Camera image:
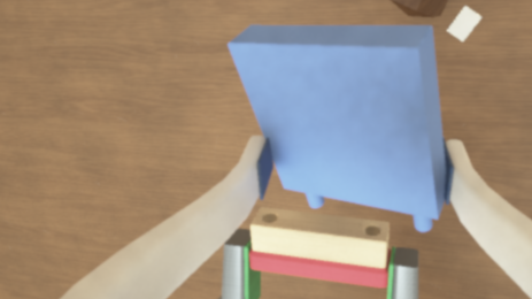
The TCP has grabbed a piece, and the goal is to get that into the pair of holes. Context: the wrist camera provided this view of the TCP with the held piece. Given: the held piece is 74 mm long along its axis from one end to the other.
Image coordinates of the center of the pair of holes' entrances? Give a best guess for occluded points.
(320, 223)
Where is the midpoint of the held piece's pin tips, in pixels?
(367, 213)
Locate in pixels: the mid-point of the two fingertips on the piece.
(355, 152)
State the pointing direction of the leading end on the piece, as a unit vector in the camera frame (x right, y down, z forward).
[0.20, 0.79, 0.58]
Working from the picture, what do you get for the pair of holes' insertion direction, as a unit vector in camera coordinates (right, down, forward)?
[-0.01, 0.90, 0.43]
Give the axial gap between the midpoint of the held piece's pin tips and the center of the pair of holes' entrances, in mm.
14.2 mm
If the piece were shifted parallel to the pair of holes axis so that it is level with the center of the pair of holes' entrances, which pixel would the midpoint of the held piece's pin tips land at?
(366, 243)
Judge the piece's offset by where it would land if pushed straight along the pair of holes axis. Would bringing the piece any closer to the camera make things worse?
Yes
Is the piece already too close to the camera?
Yes
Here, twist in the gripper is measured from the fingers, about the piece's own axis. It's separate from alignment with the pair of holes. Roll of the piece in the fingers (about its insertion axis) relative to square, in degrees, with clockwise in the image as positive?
22.8°
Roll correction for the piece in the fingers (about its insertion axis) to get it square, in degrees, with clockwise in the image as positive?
-22.8°
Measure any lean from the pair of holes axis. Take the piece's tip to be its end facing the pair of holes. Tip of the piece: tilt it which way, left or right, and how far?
12.1° to the left
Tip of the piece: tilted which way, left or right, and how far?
12.1° to the right
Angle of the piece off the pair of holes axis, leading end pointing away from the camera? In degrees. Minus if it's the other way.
10.8
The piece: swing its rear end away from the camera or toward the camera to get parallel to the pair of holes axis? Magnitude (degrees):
Away, 10.8°
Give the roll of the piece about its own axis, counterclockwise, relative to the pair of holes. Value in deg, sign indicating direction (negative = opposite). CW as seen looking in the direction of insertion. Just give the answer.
-15.8
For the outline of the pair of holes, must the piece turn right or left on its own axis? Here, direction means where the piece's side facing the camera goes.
Right
